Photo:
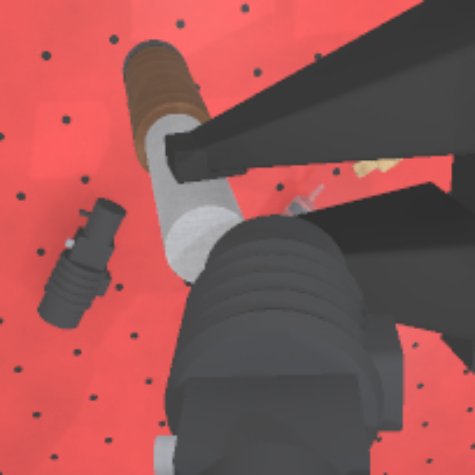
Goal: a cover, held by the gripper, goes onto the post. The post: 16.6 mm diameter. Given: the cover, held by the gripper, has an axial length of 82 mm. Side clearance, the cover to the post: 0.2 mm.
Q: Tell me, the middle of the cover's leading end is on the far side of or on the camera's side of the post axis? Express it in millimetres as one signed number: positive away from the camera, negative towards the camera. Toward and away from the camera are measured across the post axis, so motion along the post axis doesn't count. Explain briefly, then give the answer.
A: Leading end at (275, 281), post at (208, 246)
Gap along the axis ≈ 5.8 mm
Pushed straight on, it lands at (269, 267)
Its miss has a component of 41.2 px away from the camera
Scale that way ≈ 4.54 px/mm
Offset = 41.2 / 4.54 = 9.1 mm
So: 9.1
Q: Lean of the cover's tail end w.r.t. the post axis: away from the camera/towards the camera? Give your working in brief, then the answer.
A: Leading end at (275, 281)
50 mm back along its center line: (273, 454)
If it were straight, that would be at (355, 460)
The difference has a component of 29.5 px towards the camera
At about 5.77 px/mm, that's 29.5 / 5.77 = 5.1 mm
Its tail end leans asin(5.1 / 50) = 6° that way, so its leading end points away from the camera
So: Towards
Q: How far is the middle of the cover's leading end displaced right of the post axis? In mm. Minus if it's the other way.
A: 9.6
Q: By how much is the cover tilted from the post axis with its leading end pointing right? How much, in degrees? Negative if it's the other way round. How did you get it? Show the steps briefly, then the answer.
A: Leading end at (275, 281)
50 mm back along its center line: (273, 454)
If it were straight, that would be at (355, 460)
The difference has a component of 73.9 px left
At about 7.62 px/mm, that's 73.9 / 7.62 = 9.7 mm
Its tail end leans asin(9.7 / 50) = 11° that way, so its leading end points right
So: 11
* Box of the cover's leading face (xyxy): [203, 214, 347, 343]
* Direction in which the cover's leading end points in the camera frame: [0.01, -0.36, 0.93]
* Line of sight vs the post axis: 27°
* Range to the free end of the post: 15.0 cm
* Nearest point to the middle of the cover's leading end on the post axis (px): (212, 259)
